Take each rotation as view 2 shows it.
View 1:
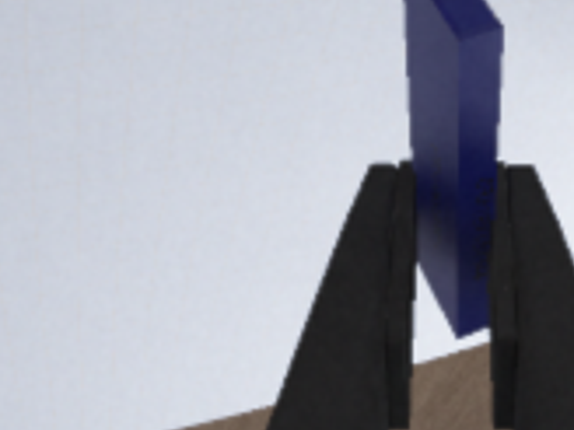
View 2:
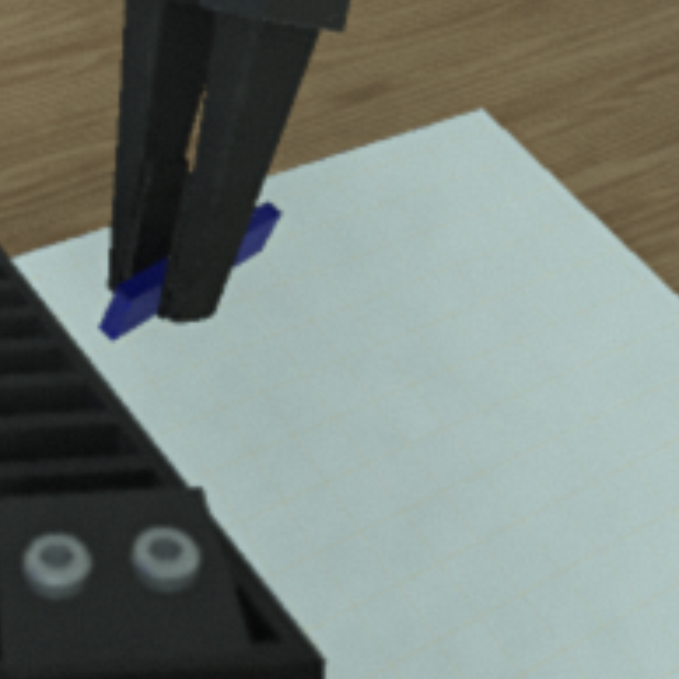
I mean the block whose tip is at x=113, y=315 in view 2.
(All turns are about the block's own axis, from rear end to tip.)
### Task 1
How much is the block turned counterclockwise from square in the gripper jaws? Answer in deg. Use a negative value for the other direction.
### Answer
-24

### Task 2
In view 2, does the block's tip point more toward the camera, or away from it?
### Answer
Toward
